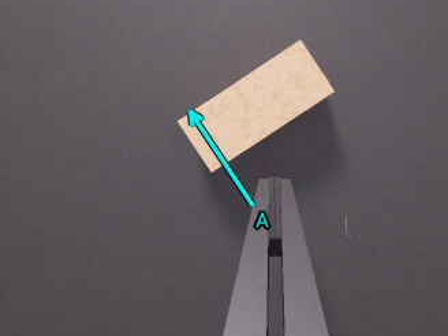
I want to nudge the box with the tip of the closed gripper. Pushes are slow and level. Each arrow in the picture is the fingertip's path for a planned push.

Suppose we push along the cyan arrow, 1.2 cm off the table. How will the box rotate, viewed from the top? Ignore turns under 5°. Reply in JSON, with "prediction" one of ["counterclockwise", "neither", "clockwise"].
{"prediction": "clockwise"}
